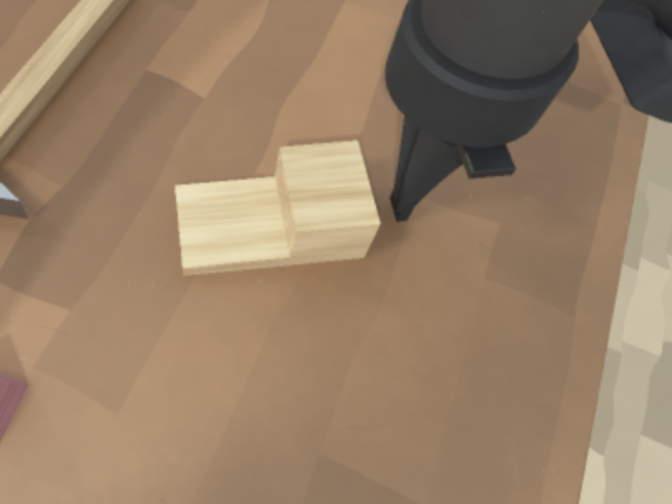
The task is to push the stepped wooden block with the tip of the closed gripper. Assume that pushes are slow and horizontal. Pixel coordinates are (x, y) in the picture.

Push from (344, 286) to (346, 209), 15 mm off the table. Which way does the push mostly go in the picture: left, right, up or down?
up

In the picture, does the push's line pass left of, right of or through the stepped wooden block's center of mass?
Right of it

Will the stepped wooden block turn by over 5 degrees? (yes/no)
yes
